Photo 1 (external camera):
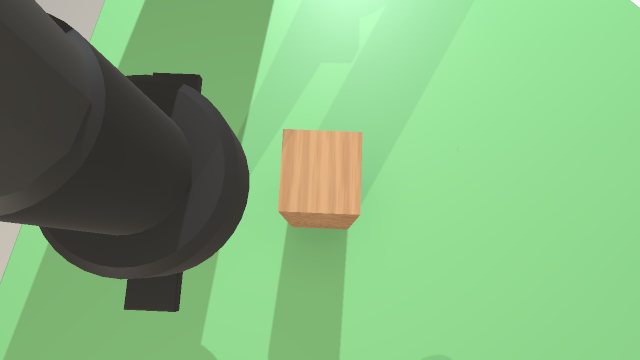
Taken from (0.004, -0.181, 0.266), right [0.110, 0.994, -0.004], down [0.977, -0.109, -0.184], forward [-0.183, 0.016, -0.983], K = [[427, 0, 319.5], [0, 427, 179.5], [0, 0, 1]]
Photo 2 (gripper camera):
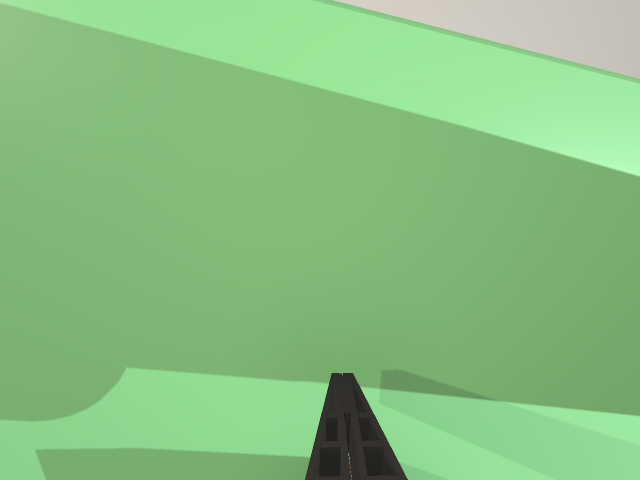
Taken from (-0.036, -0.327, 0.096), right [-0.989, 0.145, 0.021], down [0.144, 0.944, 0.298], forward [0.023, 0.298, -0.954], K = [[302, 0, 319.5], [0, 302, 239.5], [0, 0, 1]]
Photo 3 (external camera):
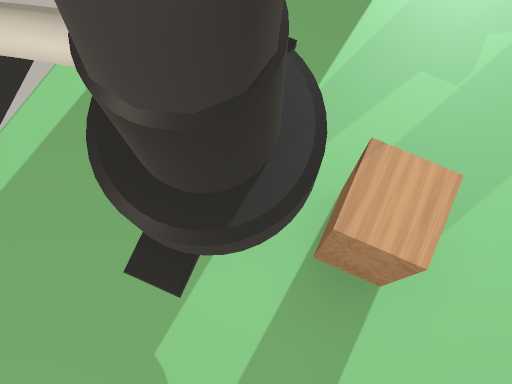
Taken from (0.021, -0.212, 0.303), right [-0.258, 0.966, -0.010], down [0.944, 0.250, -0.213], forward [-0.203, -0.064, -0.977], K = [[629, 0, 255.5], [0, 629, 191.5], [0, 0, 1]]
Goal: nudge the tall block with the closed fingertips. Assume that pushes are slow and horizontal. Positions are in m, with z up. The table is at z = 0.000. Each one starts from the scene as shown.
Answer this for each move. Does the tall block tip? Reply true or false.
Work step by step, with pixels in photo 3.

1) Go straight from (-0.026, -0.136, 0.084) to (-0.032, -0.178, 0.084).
Center of mass: (376, 222)
Path: (510, 253) to (394, 204)
The push is 0.084 m up, and the edge of the base is 0.017 m past the center of mass.
Tipping takes table friction over about 0.2, and most tables have more.
Answer: true

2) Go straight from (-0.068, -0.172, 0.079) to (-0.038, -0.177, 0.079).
Center of mass: (376, 222)
Path: (427, 119) to (398, 192)
The push is 0.079 m up, and the edge of the base is 0.018 m past the center of mass.
Tipping takes table friction over about 0.2, and most tables have more.
Answer: true
